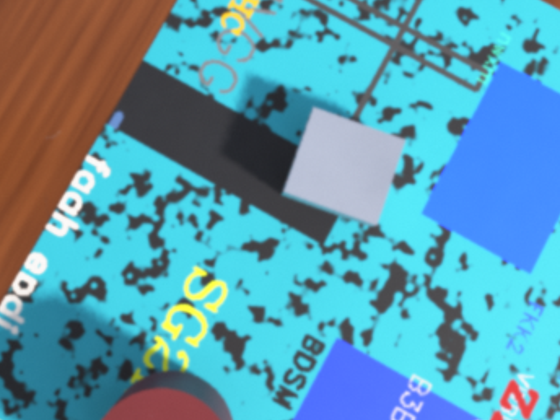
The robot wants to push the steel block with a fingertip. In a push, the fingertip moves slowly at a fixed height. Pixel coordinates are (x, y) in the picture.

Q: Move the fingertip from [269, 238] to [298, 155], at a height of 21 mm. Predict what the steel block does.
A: It slides, and turns clockwise by about 40° (seen from above).

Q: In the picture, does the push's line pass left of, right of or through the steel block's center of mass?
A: Left of it

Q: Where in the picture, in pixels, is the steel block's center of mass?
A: [341, 168]

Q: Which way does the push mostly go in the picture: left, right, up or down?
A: up
